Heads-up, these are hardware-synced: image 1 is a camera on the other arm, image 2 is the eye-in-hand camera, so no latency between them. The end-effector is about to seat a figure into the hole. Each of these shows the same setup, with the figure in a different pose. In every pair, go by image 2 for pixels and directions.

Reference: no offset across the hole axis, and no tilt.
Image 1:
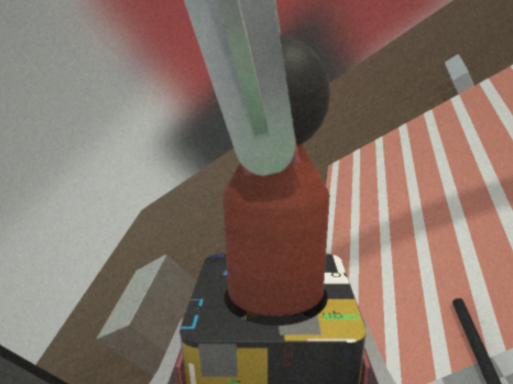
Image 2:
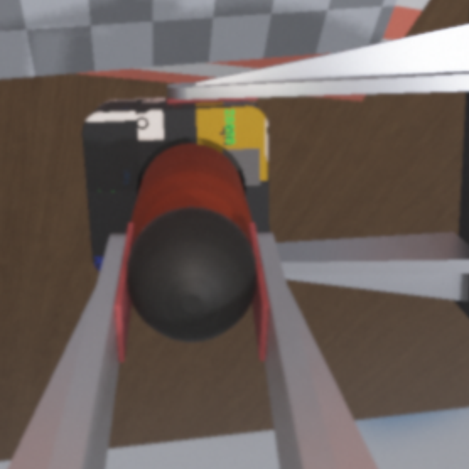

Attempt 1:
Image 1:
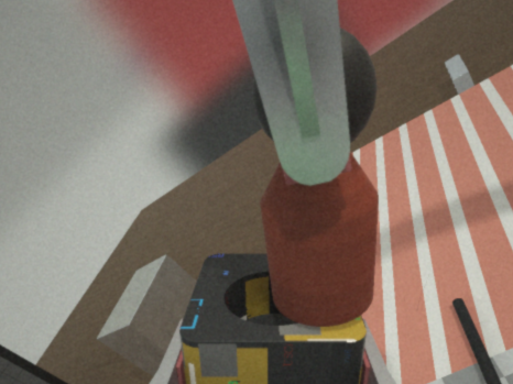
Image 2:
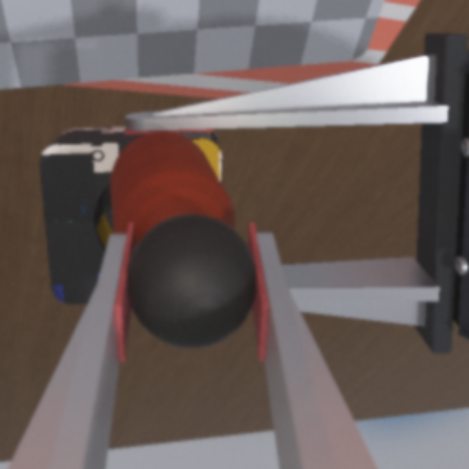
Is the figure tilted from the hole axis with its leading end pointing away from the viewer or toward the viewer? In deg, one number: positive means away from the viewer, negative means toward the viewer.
-4
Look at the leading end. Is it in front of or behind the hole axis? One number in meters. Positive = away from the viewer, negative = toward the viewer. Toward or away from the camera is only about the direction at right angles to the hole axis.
-0.0130
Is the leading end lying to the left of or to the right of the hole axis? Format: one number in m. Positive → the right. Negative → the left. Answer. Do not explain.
0.0015
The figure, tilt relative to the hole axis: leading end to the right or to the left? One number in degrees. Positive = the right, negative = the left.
-10
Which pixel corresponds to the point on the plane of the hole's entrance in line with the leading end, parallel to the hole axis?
[162, 176]
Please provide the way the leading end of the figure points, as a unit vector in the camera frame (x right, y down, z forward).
[-0.17, -0.30, 0.94]

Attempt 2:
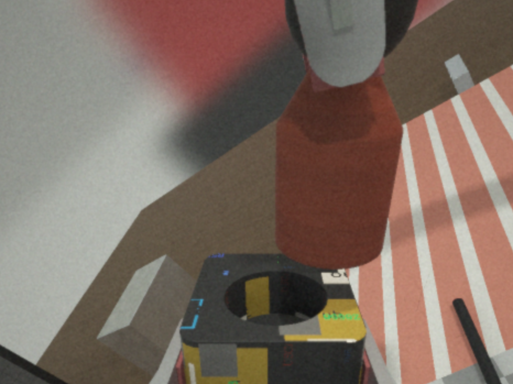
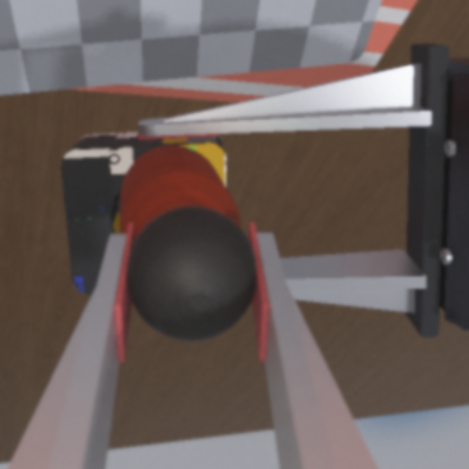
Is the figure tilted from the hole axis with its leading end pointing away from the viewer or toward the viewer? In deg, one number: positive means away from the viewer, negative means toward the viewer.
1
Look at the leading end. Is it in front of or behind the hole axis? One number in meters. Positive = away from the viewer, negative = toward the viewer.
-0.0135
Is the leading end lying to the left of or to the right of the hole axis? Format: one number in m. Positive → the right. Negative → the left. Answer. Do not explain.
0.0024
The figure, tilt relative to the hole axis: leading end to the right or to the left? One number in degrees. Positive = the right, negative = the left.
-6
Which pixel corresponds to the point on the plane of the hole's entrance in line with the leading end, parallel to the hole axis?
[173, 175]
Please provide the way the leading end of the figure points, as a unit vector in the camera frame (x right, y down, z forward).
[-0.12, -0.19, 0.97]
